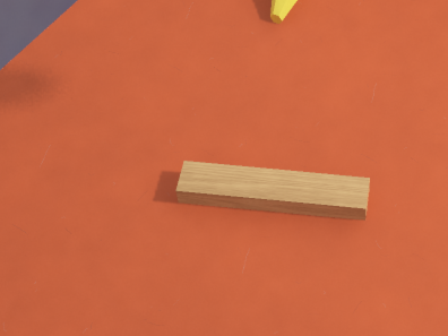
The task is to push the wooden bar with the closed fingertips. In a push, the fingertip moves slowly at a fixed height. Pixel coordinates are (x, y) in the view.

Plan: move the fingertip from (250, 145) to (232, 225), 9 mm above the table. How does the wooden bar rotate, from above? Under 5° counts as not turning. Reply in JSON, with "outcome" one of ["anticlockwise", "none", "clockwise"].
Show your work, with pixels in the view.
In the view, it goes mostly down.
The center of mass is at (274, 190).
The push's line passes left of the center of mass.
Pushing down, left of the center of mass, turns it counterclockwise.
Answer: {"outcome": "anticlockwise"}
